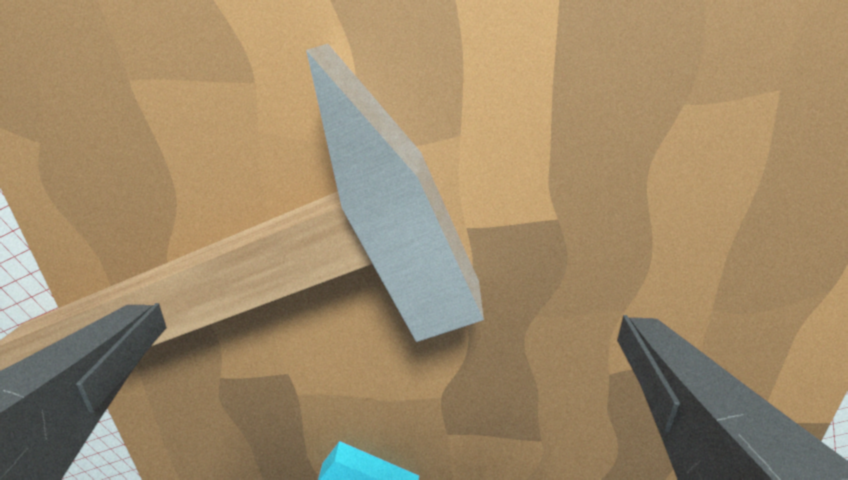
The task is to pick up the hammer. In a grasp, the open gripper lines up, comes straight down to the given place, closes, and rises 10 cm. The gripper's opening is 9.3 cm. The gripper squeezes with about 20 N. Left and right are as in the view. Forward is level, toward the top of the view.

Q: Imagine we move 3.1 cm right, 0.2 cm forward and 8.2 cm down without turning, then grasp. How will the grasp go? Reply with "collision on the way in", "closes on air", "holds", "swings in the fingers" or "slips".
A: collision on the way in
